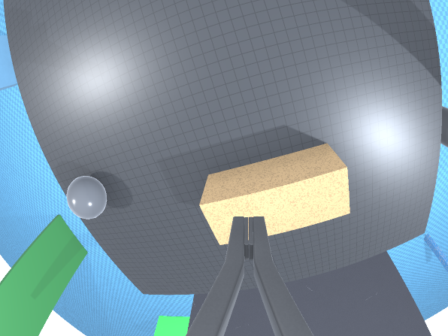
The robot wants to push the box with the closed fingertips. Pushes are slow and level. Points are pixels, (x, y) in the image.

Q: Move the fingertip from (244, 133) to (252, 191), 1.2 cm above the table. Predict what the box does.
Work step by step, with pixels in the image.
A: In the image, it goes mostly down.
The center of mass is at (276, 194). Projected to the push's height, it's at (274, 185).
The push's line passes left of the center of mass.
Pushing down, left of the center of mass, turns it counterclockwise.
Answer: It slides, and turns counterclockwise by about 25° (seen from above).
